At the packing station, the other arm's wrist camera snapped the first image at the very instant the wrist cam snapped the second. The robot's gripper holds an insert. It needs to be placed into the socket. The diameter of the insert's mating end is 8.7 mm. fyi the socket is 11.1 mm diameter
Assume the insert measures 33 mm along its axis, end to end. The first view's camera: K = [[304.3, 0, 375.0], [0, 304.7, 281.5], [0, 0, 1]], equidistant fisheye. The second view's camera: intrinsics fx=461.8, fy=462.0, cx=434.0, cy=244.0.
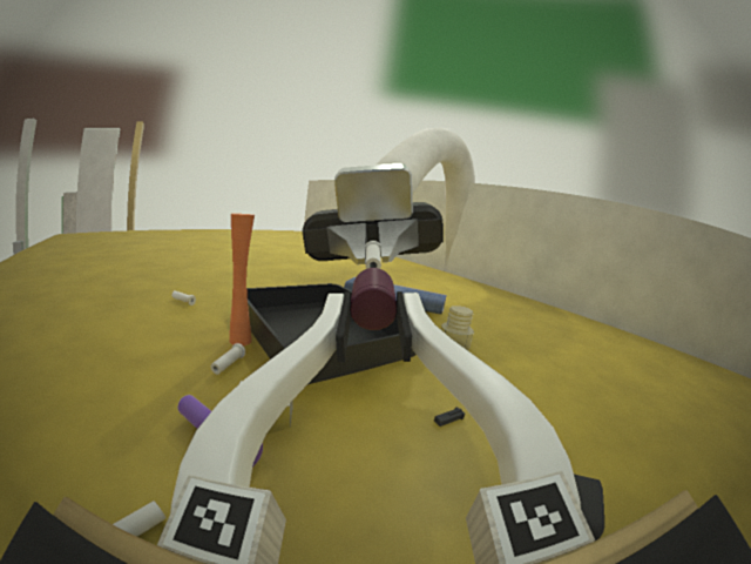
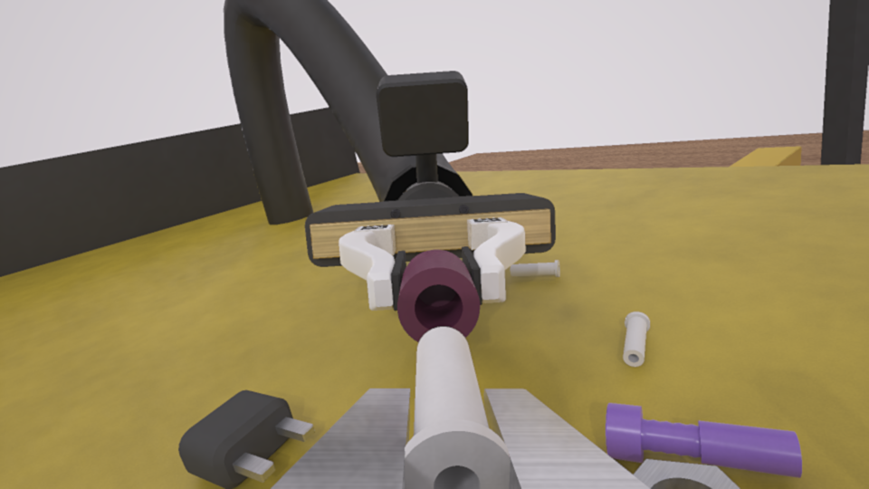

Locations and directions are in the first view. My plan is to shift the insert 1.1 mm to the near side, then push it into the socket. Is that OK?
Not yet. That move goes the wrong way. Move the insert 1.1 mm to the far side. Then push it straight in.
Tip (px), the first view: (373, 265)
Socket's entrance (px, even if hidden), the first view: (373, 286)
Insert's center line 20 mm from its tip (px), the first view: (373, 255)
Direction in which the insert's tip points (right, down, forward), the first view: [0.01, 0.36, -0.93]
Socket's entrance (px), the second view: (438, 308)
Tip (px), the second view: (443, 351)
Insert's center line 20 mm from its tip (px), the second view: (449, 415)
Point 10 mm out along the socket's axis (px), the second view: (440, 322)
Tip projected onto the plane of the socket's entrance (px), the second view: (438, 303)
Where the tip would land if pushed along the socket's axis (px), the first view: (373, 284)
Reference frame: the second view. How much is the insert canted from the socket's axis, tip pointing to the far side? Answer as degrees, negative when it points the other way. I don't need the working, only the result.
-0.3
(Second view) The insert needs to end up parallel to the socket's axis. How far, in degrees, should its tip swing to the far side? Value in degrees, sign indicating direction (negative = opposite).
0.3
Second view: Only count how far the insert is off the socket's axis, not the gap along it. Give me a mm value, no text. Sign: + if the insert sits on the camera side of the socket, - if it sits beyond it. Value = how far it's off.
1.1
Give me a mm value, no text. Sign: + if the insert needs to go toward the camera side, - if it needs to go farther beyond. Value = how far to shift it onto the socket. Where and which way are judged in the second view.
-1.1
